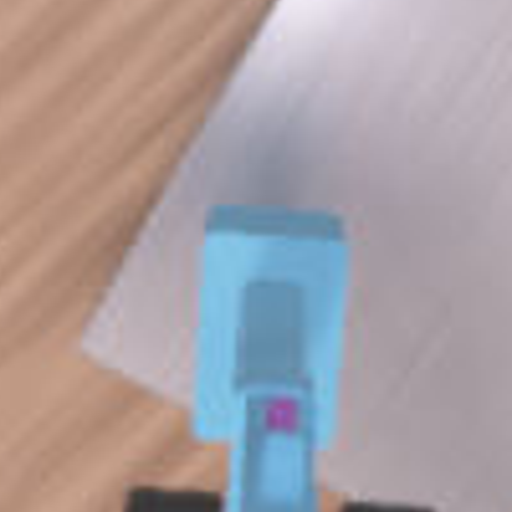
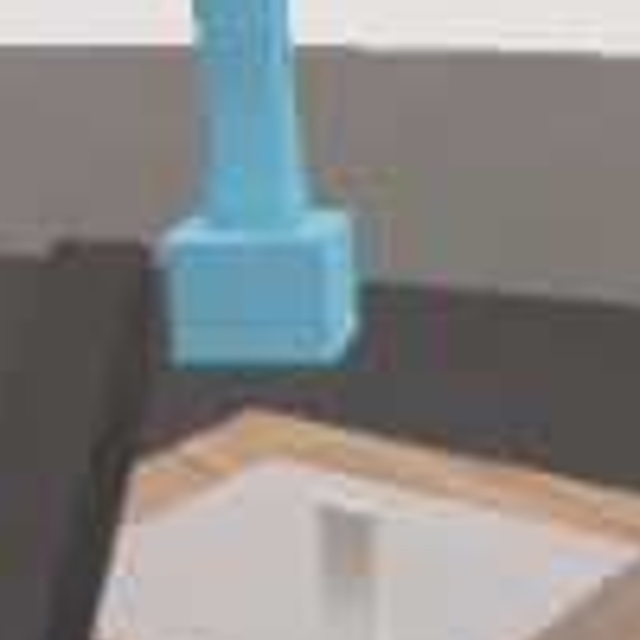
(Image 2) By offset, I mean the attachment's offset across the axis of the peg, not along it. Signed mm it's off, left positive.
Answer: 7.8 mm

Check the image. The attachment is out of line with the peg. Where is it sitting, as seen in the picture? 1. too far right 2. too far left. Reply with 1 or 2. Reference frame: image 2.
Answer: 2

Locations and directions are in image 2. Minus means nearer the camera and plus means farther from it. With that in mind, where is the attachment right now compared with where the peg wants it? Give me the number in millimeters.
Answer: +6.1 mm
